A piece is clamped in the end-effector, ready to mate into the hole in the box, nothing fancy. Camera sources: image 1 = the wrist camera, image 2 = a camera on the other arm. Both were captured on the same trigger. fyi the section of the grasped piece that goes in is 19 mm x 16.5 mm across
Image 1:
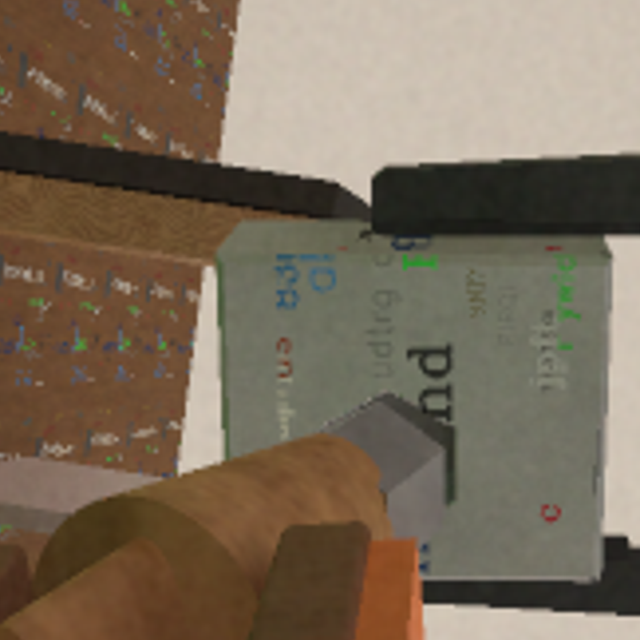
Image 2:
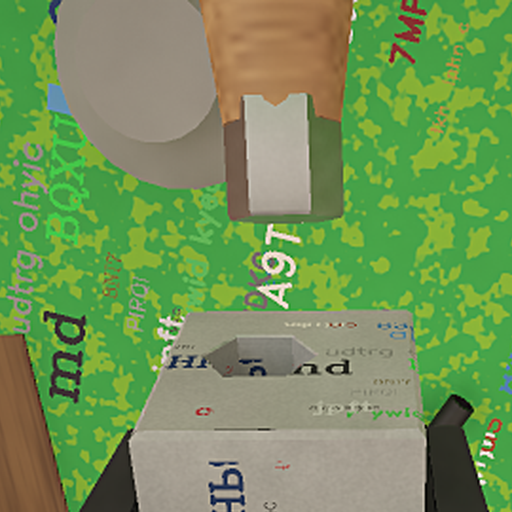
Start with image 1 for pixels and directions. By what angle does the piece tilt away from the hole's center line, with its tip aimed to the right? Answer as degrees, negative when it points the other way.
20
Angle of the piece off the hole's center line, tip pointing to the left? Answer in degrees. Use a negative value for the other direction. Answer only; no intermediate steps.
-20
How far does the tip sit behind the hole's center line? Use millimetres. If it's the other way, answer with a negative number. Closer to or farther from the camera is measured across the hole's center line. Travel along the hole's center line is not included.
-6
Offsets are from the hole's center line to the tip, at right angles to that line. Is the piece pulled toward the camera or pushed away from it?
pulled
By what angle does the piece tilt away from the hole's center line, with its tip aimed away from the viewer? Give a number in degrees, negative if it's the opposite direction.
-4
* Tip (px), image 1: [382, 476]
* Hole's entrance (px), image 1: [388, 464]
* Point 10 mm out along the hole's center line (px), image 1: [385, 487]
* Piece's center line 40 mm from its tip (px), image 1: [219, 599]
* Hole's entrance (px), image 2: [259, 354]
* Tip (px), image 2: [286, 219]
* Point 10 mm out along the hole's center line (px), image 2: [255, 300]
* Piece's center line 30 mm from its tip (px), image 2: [278, 24]
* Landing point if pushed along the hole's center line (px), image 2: [293, 355]
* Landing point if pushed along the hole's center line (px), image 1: [390, 421]
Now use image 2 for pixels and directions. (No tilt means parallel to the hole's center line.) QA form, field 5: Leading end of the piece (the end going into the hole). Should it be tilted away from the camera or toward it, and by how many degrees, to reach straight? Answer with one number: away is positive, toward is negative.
21°
